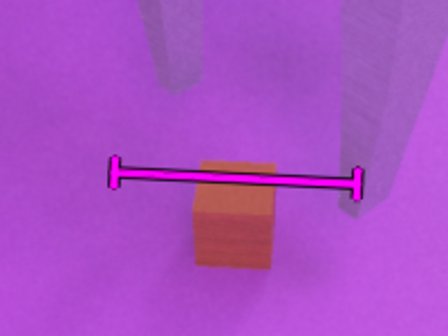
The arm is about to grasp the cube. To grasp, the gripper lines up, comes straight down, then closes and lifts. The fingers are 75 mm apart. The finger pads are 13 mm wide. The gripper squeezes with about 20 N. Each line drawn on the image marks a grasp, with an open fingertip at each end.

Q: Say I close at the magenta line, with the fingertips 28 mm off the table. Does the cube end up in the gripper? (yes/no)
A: no
